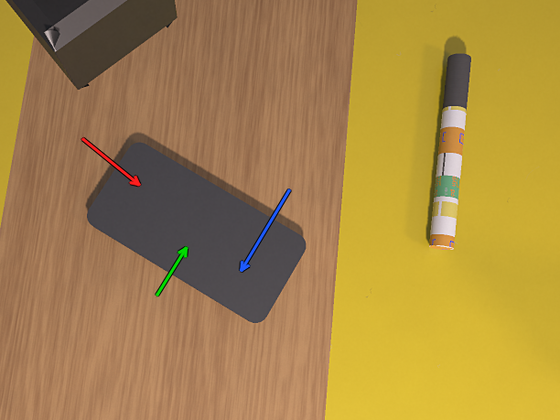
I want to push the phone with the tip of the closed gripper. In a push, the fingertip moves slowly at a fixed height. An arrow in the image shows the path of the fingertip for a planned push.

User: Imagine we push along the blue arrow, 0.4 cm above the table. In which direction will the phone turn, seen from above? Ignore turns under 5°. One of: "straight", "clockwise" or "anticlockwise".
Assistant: clockwise
